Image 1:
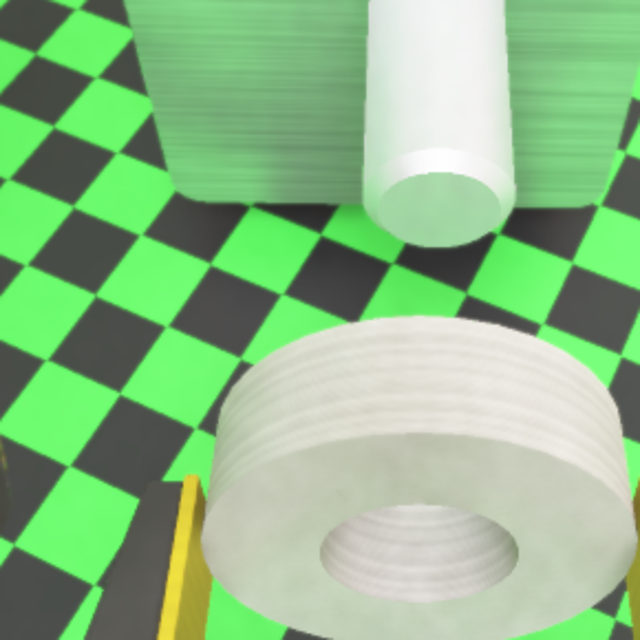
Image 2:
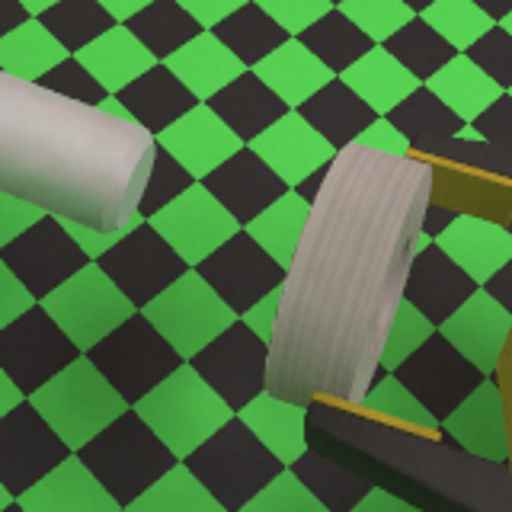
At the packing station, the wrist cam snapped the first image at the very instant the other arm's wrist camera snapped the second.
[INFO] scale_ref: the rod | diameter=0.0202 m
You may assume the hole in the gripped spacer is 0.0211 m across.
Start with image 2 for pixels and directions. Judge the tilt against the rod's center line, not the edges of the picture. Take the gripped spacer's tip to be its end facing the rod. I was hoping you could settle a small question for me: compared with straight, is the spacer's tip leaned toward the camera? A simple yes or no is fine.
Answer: No
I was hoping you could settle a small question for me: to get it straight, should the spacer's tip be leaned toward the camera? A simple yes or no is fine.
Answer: Yes
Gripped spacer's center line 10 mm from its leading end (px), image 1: [419, 522]
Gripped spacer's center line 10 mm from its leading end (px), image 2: [368, 287]
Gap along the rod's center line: 34 mm
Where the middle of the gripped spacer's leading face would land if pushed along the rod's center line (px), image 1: [419, 208]
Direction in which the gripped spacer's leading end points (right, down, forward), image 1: [0.00, -0.76, 0.65]
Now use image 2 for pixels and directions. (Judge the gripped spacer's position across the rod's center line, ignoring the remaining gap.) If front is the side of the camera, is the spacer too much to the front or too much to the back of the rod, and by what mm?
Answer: Too much to the front, 2 mm.
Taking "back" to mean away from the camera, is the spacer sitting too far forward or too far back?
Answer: too far forward
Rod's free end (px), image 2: [136, 185]
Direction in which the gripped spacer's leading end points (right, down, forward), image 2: [-0.92, -0.29, 0.26]
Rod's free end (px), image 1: [439, 211]
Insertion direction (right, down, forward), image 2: [-0.92, -0.36, 0.13]
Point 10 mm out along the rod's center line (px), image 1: [439, 274]
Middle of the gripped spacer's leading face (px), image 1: [419, 445]
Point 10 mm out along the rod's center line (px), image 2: [188, 207]
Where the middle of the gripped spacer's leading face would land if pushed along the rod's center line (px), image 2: [130, 196]
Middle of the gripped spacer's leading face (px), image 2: [312, 269]
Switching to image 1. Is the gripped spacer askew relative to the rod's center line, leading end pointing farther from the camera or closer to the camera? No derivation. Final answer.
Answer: Farther
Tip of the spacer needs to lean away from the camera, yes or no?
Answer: No
